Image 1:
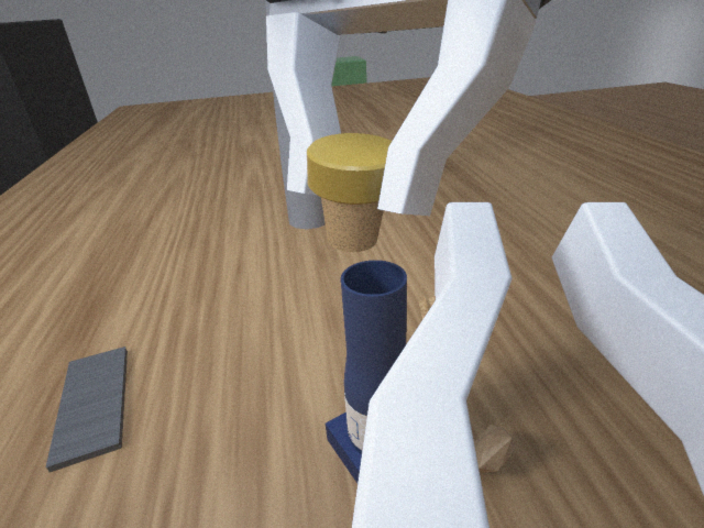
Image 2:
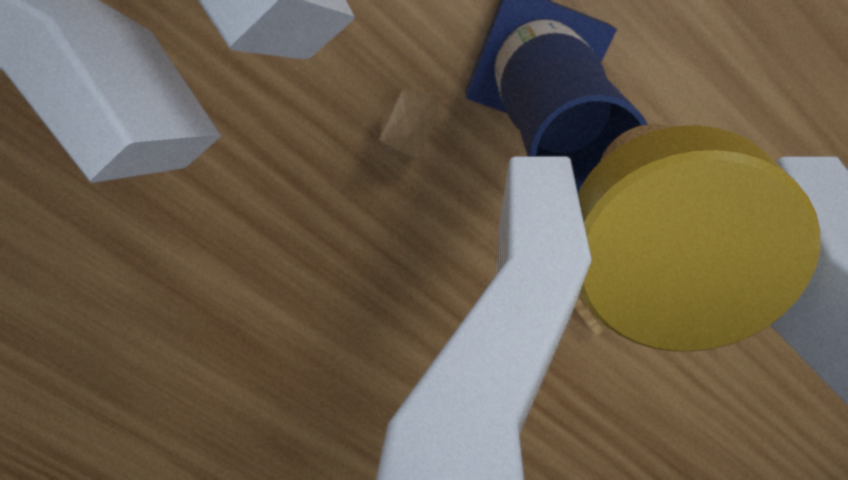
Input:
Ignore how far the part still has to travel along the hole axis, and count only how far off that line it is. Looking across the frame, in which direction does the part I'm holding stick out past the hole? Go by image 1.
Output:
To the left.

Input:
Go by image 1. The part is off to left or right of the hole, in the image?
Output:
Left

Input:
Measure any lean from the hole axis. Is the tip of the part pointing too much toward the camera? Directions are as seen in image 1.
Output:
No

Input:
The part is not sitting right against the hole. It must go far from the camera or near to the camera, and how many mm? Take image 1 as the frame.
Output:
Near to the camera, by 2.9 mm.

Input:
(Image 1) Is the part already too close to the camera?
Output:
No

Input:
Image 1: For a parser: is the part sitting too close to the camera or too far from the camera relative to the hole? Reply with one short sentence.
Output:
It is too far from the camera.

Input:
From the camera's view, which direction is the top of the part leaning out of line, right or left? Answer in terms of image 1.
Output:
Right

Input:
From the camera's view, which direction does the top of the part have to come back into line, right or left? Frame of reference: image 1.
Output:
Left

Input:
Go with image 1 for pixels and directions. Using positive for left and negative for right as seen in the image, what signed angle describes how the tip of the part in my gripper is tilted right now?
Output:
4°
